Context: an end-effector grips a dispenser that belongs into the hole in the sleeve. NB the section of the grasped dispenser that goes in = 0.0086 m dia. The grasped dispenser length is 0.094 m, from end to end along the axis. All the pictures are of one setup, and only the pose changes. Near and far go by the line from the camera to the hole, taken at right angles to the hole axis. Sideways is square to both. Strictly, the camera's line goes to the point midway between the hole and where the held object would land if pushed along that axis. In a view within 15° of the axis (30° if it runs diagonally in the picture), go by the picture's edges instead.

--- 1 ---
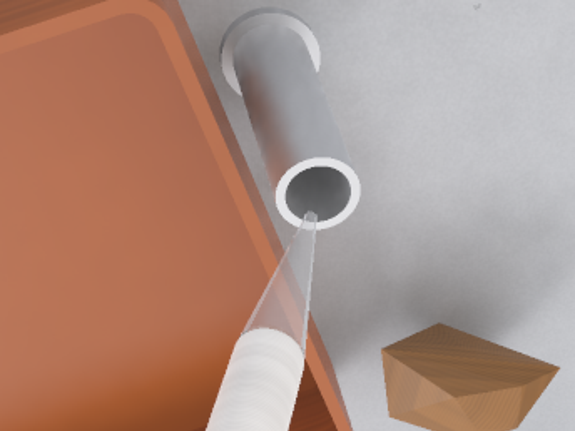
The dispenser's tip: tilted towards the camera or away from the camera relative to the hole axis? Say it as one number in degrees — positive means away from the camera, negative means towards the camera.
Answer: 16
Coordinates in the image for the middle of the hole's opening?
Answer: (318, 194)
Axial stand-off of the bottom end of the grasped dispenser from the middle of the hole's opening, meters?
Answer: 0.0091 m

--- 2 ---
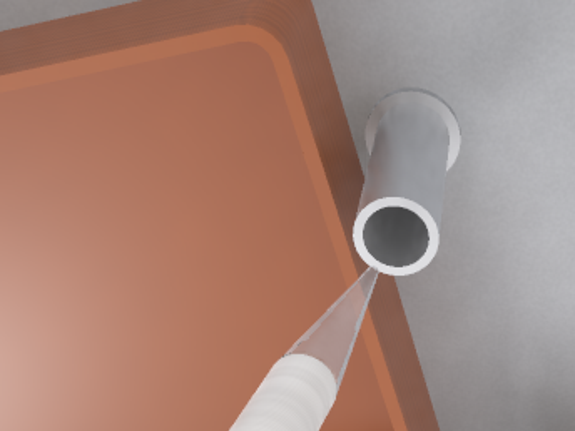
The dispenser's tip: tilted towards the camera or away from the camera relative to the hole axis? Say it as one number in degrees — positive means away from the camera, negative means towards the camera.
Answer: 5
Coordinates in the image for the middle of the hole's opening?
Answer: (395, 237)
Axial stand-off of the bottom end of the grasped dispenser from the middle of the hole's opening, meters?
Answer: 0.0071 m

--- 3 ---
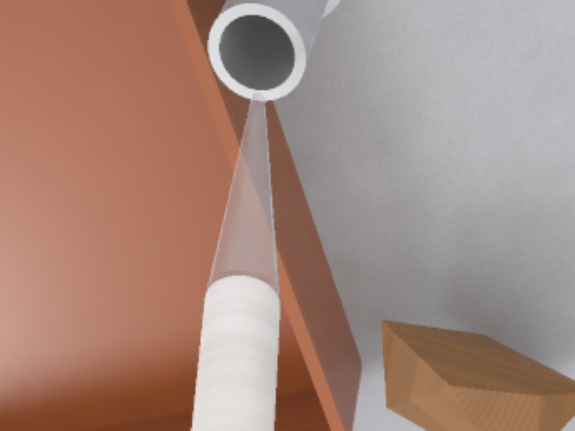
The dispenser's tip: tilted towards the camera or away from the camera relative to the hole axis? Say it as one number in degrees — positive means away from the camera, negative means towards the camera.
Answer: -11
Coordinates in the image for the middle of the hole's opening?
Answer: (257, 53)
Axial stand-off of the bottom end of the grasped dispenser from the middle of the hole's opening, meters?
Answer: 0.0053 m

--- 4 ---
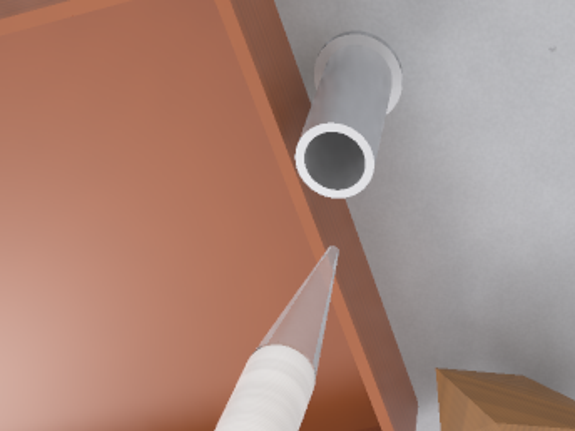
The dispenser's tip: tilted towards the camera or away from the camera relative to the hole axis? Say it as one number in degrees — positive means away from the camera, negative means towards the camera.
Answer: 3
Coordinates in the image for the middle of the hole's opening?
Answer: (334, 161)
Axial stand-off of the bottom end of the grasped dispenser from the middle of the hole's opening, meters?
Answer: 0.0299 m

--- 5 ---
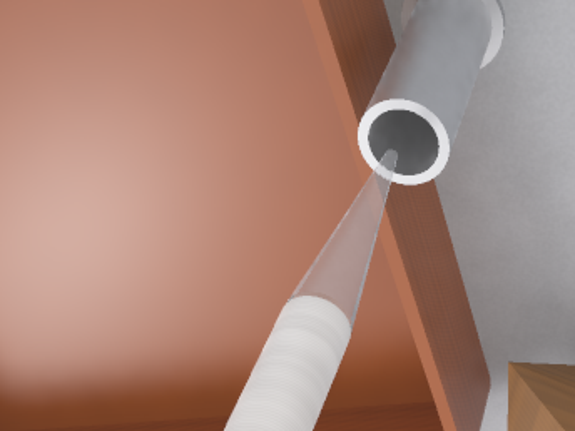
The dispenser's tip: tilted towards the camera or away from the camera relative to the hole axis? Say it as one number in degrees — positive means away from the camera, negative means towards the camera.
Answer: -1
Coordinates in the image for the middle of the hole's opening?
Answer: (403, 143)
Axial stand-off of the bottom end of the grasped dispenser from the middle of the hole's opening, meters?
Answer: 0.0024 m

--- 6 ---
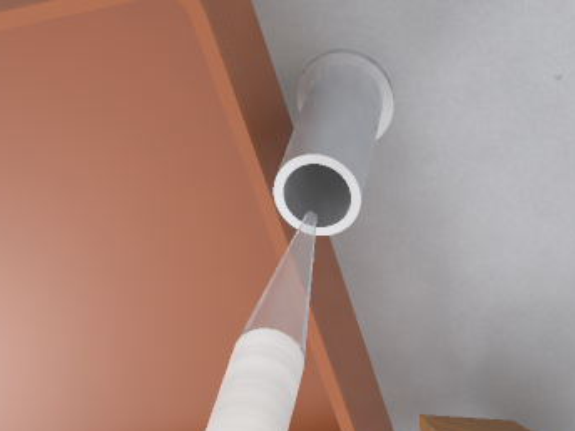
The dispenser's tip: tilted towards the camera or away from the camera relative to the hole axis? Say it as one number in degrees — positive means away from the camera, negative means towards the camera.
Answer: 0
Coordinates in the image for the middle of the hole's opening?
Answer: (317, 196)
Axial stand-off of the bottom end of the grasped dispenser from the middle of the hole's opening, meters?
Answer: 0.0073 m

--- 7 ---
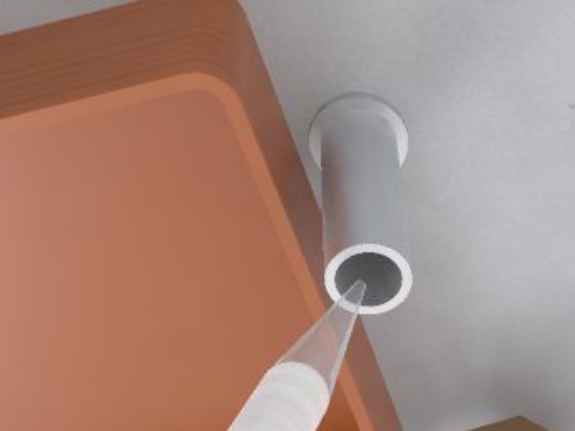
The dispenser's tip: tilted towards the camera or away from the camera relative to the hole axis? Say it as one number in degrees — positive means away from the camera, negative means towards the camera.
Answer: 18
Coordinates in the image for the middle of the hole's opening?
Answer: (368, 280)
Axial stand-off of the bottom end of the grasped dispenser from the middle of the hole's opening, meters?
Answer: 0.0005 m

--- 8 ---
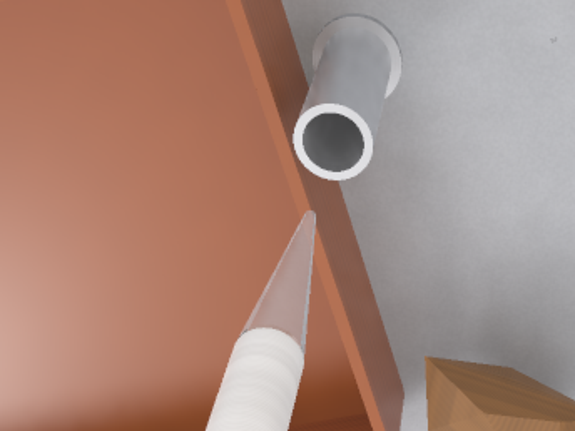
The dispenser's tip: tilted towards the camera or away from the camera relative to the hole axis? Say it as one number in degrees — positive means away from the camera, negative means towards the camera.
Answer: 0
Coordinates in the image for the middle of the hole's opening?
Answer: (333, 142)
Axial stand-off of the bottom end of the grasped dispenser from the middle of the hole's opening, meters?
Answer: 0.0300 m
